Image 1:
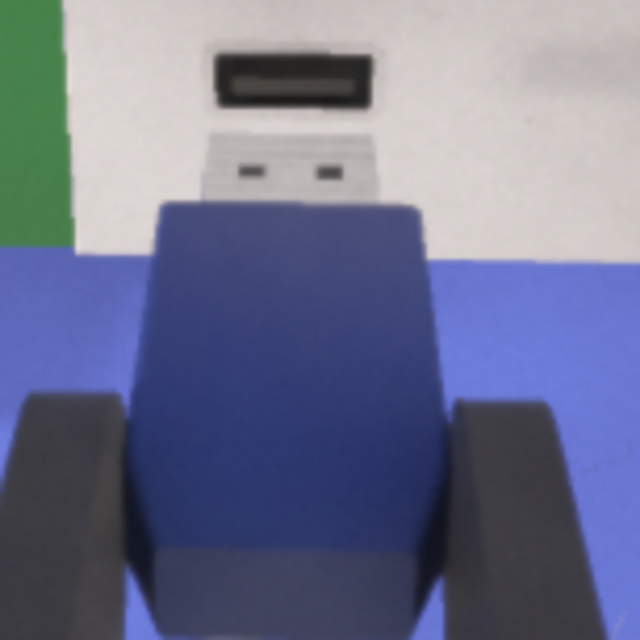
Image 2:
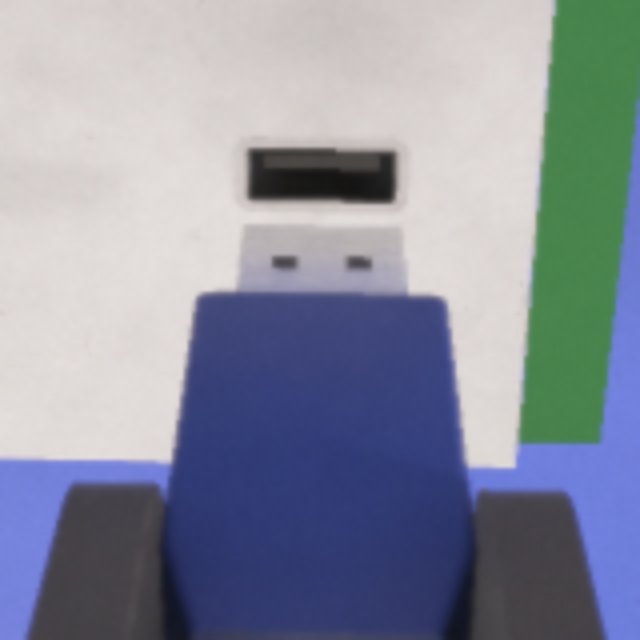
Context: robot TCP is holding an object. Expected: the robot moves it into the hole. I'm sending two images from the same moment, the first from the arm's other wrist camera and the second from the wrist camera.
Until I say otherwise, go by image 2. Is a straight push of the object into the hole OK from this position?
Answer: Yes. It's lined up and straight, so push it straight in.
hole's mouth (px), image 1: (293, 81)
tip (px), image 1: (290, 158)
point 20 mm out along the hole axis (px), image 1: (292, 216)
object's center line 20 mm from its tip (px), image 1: (288, 323)
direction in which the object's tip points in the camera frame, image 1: [0.02, -0.42, 0.91]
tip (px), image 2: (322, 249)
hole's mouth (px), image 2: (321, 175)
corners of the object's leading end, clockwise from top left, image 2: (242, 222), (402, 224), (400, 276), (242, 273)
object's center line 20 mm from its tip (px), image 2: (319, 409)
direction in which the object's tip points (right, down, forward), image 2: [0.02, -0.44, 0.90]
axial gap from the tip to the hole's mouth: 12.0 mm
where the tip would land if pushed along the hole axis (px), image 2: (323, 174)
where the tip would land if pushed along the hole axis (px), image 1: (291, 82)
